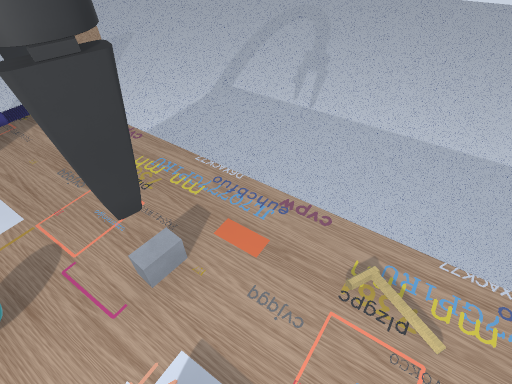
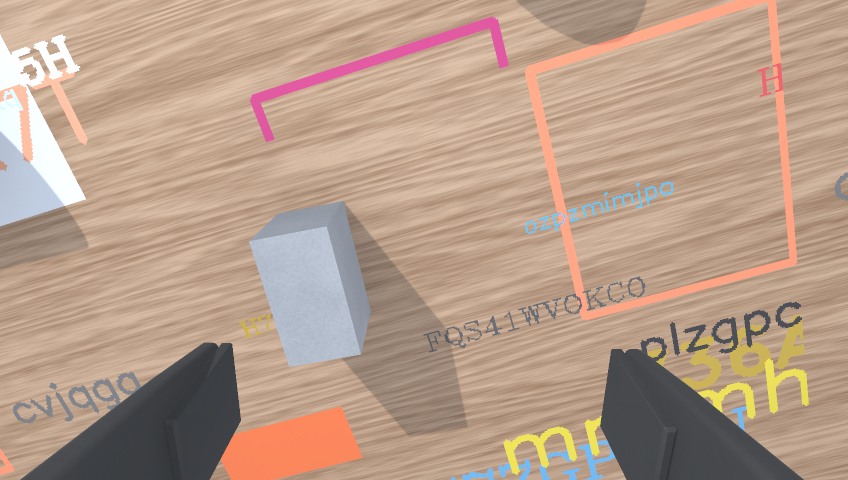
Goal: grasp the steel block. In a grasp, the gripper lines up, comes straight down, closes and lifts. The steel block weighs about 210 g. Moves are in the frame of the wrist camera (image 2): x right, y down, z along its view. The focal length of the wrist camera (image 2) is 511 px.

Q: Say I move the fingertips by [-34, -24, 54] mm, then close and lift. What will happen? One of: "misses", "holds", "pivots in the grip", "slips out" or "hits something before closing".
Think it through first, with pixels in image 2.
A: Open fingertips: [190, 249] and [424, 253]
Their height above the table: 23 mm
Way in: clear.
The fingers overlap it by 7 mm from their tips.
Width at the pads: 24 mm
Once gripped, the pads press on it head-on.
Weight: about 210 g
Center of mass: [317, 280], 13 mm horizontally from the middle of where it's gripped
The pads can hold that.
Answer: holds

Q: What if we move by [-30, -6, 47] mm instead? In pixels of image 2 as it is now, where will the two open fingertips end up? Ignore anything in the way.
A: [192, 314] and [438, 317]
